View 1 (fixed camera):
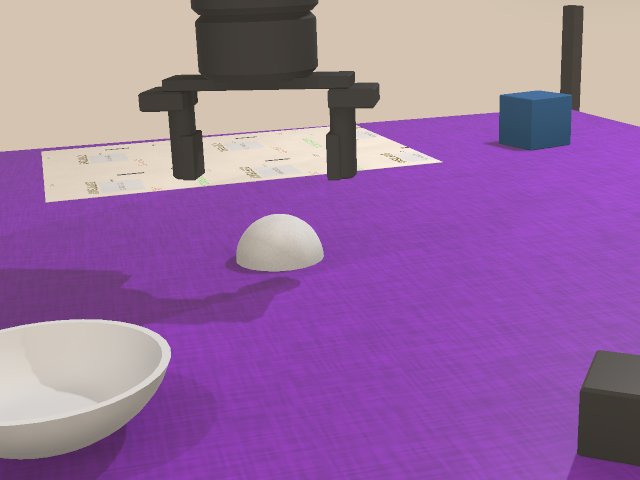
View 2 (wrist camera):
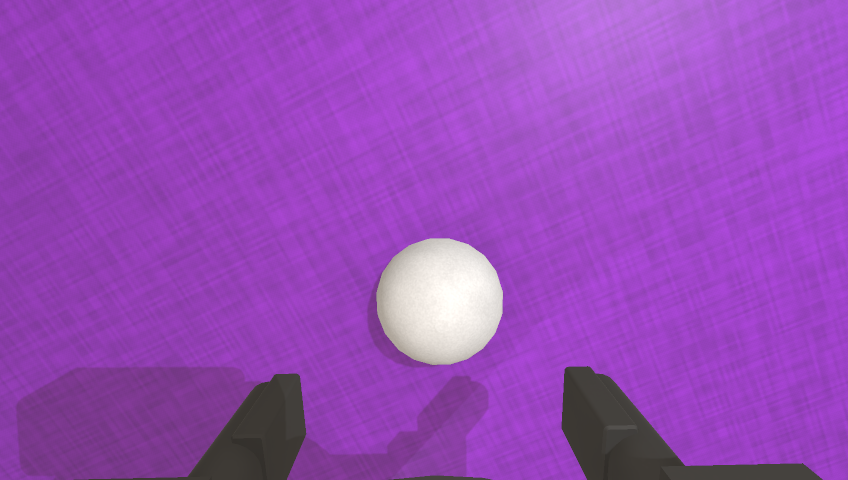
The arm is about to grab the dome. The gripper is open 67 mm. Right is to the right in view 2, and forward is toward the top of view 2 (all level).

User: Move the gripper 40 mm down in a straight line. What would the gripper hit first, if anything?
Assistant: Nothing
